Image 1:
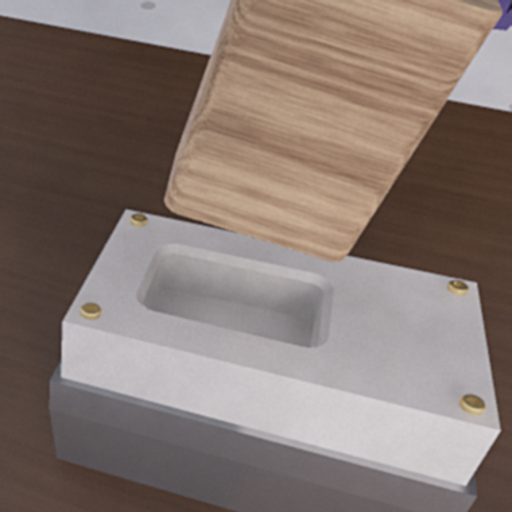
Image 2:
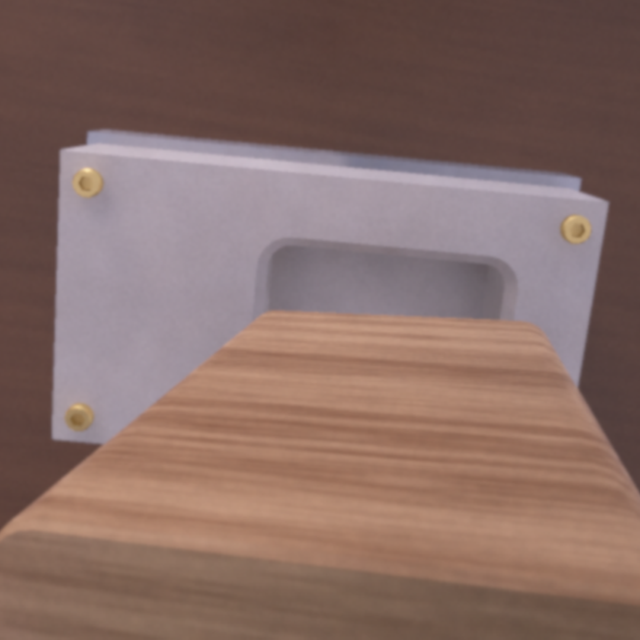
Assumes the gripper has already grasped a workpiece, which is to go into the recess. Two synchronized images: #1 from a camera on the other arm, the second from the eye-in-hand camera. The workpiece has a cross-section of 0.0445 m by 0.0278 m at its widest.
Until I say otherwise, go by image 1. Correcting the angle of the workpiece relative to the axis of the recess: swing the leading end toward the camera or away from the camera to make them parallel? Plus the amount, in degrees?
4° toward

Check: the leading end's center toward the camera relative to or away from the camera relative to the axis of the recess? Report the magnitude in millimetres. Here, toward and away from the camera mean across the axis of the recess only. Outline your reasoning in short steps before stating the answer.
Image 1: leading end at [256, 204], recess at [236, 291]
Image 2: leading end at [393, 405], recess at [381, 330]
Let g be the gap along the axis, d the offset away from image 1's camera, and s the offset to the right in image 1
s ≈ 0.1 mm
In image 1 it looks 21.8 mm out along the axis: 0.81 g + 0.59 d = 21.8
In image 2 it looks 11.2 mm out along the axis: 0.35 g + 0.89 d - 0.29 s = 11.2
Solving: g = 24.8 mm, d = 2.8 mm
Final answer: 2.8 mm away

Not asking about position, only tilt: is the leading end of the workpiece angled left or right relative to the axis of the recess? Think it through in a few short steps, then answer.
Leading end at [256, 204]
30 mm back along its center line: [308, 95]
If it were straight, that would be at [283, 85]
The difference has a component of 27.1 px right
At about 4.73 px/mm, that's 27.1 / 4.73 = 5.7 mm
Its back end leans asin(5.7 / 30) = 11° that way, so its leading end points left
Final answer: Left

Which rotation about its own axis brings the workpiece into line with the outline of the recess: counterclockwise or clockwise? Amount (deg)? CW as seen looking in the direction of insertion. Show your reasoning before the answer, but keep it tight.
Across its leading end, its midline runs from [171, 178] to [341, 231]
Matched to the recess, that would run from [173, 173] to [340, 236]
So it's rolled about 6° counterclockwise
Final answer: 6° clockwise

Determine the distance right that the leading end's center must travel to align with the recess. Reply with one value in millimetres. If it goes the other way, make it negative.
-0.1

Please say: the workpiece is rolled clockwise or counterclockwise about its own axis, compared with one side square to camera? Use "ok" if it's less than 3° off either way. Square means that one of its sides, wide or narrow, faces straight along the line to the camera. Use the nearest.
Counterclockwise
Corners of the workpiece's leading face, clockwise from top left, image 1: [179, 149], [339, 200], [342, 265], [163, 209]
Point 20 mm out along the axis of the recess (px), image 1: [250, 227]
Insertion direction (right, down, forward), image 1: [-0.04, 0.77, 0.64]
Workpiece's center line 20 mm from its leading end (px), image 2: [381, 466]
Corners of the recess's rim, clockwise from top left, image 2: [268, 245], [510, 268], [489, 411], [256, 389]
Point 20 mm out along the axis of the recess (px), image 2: [392, 374]
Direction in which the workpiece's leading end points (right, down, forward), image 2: [0.20, -0.06, 0.98]
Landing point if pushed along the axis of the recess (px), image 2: [379, 343]
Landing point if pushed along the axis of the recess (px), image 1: [237, 285]
